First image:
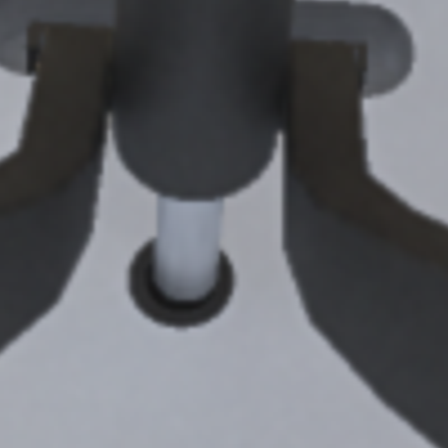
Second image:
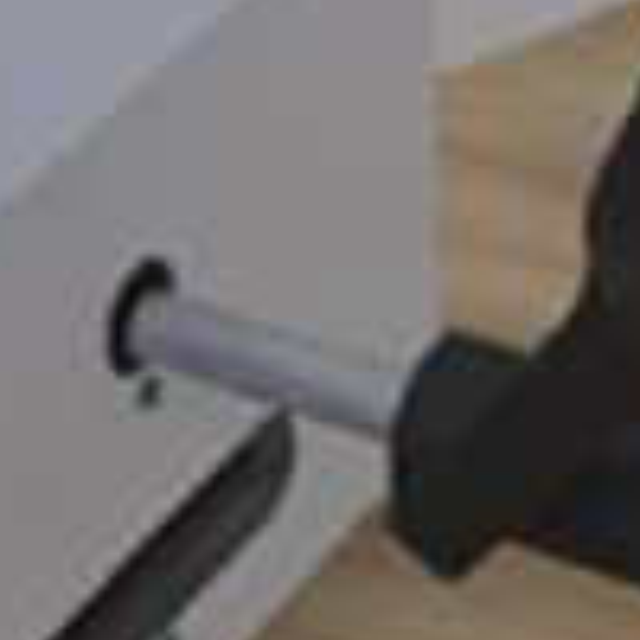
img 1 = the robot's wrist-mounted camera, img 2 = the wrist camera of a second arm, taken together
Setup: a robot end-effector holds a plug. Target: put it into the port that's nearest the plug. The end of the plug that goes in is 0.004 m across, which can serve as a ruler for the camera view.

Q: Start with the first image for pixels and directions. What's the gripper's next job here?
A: It's lined up and straight, so slide it straight in.
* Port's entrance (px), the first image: (180, 279)
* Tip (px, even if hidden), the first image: (185, 277)
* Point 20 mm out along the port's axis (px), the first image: (191, 113)
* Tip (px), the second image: (140, 321)
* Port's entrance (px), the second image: (140, 316)
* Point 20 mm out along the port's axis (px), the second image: (466, 425)
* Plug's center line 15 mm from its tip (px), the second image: (382, 402)
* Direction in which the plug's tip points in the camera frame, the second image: [-0.86, -0.31, 0.41]
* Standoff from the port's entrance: 0.2 mm
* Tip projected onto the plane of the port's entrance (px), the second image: (137, 320)
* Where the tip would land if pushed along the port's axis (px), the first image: (185, 278)
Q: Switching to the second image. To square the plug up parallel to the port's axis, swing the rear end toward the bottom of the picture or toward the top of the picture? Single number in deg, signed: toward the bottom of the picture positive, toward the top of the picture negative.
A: 0
